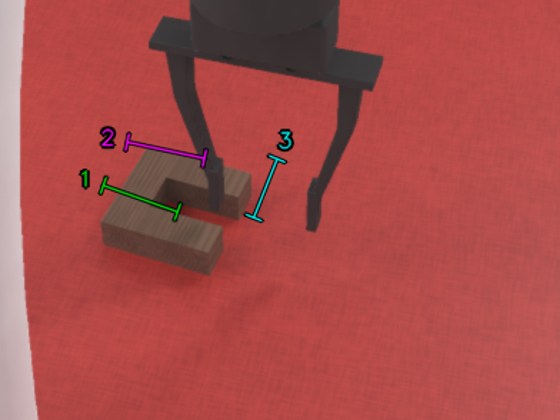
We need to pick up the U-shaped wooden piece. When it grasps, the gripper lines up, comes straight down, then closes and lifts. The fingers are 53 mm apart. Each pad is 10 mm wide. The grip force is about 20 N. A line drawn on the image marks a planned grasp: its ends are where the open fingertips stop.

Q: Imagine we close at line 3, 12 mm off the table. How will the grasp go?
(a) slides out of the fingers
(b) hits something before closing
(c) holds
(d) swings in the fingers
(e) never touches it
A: e
